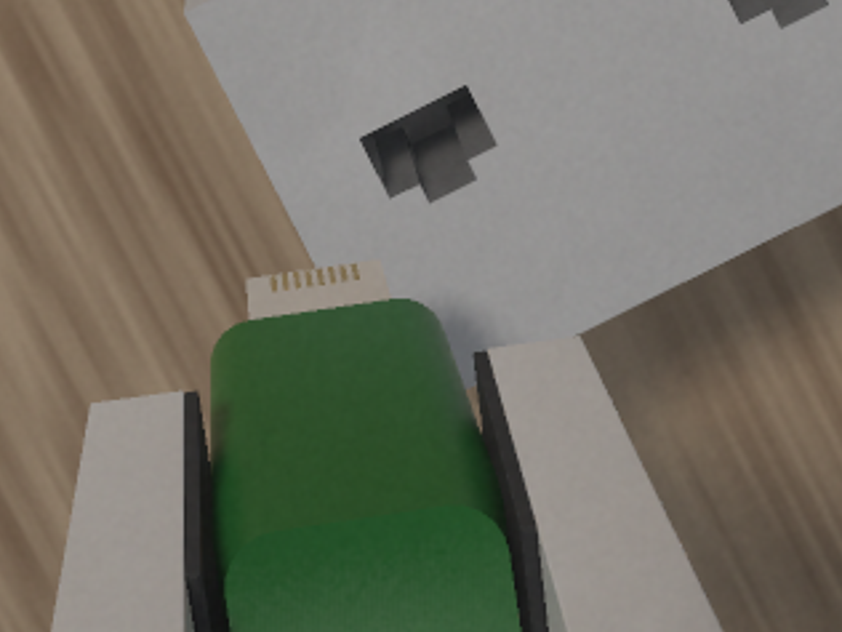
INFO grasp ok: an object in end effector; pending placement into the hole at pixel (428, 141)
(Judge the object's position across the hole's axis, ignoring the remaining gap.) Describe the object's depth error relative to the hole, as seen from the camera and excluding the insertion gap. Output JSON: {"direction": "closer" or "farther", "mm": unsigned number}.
{"direction": "farther", "mm": 3.4}

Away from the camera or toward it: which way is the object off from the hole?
away

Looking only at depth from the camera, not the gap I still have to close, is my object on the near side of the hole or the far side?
It's on the far side.

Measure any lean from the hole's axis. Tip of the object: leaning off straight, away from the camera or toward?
Away

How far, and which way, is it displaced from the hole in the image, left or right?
13.2 mm left

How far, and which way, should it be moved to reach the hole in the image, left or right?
13.2 mm right

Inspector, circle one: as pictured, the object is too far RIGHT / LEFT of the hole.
Left

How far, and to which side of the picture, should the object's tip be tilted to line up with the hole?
2° to the right

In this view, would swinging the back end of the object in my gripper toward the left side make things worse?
No

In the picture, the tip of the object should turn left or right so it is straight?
right

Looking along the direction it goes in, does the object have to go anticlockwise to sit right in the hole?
Yes
